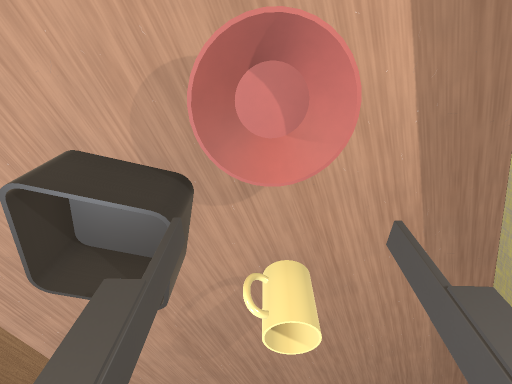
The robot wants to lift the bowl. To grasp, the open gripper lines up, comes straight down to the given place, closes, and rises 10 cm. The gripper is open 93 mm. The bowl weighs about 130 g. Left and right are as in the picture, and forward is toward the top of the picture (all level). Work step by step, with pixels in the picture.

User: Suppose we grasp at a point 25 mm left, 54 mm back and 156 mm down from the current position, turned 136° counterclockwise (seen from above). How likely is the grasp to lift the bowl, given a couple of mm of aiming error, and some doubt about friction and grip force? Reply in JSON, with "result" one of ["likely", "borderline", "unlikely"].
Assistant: Open fingertips: (216, 148) and (278, 201)
Their height above the table: 26 mm
Way in: a finger hits the bowl at (208, 156).
Answer: {"result": "unlikely"}
